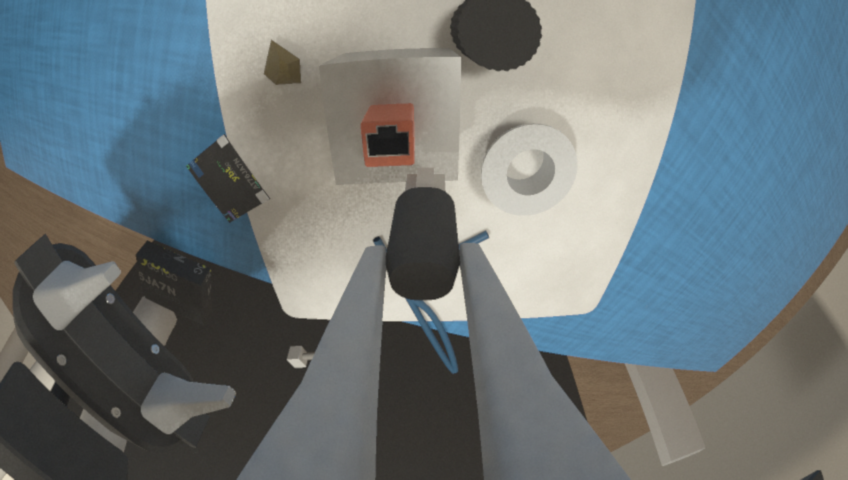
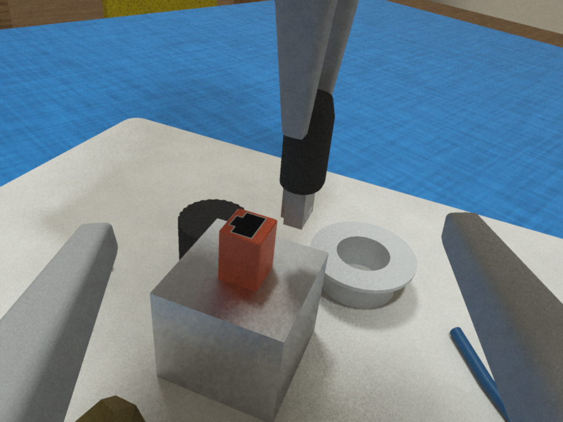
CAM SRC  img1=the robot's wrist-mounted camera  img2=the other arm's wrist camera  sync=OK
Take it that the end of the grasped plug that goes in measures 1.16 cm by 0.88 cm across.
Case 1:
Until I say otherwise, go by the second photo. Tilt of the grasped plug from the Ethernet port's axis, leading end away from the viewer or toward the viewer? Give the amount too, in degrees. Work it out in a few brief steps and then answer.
Leading end at (298, 218)
30 mm back along its center line: (307, 140)
If it were straight, that would be at (308, 138)
The difference has a component of 1.9 px toward the viewer
At about 1.44 px/mm, that's 1.9 / 1.44 = 1.3 mm
Its tail end leans asin(1.3 / 30) = 2° that way, so its leading end points away from the viewer
=> 2° away
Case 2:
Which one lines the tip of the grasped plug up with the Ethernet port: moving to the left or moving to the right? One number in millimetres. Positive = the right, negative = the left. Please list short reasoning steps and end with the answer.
Leading end at (298, 218), Ethernet port at (248, 225)
Gap along the axis ≈ 0.4 mm
Pushed straight in, it lands at (298, 219)
Its miss has a component of 48.2 px to the right
Scale that way ≈ 2.97 px/mm
Offset = 48.2 / 2.97 = 16.2 mm
=> -16.2
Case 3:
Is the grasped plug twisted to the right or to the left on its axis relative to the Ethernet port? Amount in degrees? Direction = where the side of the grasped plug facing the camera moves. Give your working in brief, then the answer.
Across its leading end, its midline runs from (286, 214) to (310, 221)
Matched to the Ethernet port, that would run from (286, 214) to (310, 221)
So it's rolled about 0°
=> 0°
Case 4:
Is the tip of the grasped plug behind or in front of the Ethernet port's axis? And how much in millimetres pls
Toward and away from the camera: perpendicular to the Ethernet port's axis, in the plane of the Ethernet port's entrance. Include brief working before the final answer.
The second photo: leading end at (298, 218), Ethernet port at (248, 225)
The first photo: leading end at (426, 182), Ethernet port at (387, 144)
Let g be the gap along the axis, d the offset away from the second photo's camera, and s the offset to the right in the second photo
s ≈ 16.2 mm
In the second photo it looks 3.5 mm out along the axis: 0.81 g + 0.59 d - 0.04 s = 3.5
In the first photo it looks 14.3 mm across the axis (right is positive): 0.83 d + 0.55 s = 14.3
Solving: g = 0.4 mm, d = 6.5 mm
=> 6.5 mm behind
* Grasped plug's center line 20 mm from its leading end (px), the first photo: (424, 218)
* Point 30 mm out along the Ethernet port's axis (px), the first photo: (377, 193)
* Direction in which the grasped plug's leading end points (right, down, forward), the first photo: [0.03, -0.61, 0.79]
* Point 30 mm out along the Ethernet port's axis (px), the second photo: (254, 143)
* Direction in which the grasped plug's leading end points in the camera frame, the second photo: [-0.07, 0.80, 0.60]
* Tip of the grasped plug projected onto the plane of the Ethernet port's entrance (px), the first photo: (426, 182)
